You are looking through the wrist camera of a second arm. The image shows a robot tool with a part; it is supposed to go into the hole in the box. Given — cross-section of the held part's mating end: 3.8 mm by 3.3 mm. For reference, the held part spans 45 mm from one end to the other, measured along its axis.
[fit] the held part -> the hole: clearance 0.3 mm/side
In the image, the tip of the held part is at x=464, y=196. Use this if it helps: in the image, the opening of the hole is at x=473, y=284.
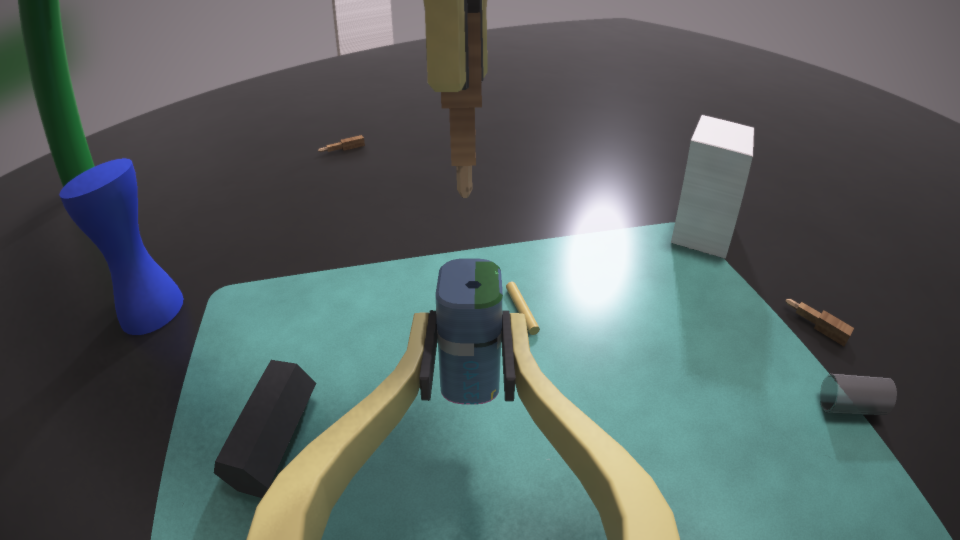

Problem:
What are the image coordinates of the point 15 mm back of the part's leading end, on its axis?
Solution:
x=463, y=138
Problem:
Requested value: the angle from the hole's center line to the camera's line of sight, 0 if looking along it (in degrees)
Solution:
60 degrees
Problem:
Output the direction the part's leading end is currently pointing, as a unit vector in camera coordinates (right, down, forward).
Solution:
[0.02, 0.87, 0.49]
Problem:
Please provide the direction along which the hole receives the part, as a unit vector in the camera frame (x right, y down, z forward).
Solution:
[-0.01, 0.88, 0.47]
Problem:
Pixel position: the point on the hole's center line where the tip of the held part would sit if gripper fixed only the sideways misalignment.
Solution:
x=473, y=202
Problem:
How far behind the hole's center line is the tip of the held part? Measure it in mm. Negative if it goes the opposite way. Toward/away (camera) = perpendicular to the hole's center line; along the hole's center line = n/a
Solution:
4.3
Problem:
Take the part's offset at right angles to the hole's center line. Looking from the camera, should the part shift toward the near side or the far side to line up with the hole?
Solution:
Near side
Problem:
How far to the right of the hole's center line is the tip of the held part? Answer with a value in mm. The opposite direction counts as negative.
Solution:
-2.0
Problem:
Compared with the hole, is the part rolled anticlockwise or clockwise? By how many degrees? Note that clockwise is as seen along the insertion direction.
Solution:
Can't tell exactly from this view: probably between 20 degrees clockwise and 11 degrees anticlockwise. I'd look again from closer, or from another side.
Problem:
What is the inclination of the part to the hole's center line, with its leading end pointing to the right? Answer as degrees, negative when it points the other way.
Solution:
1
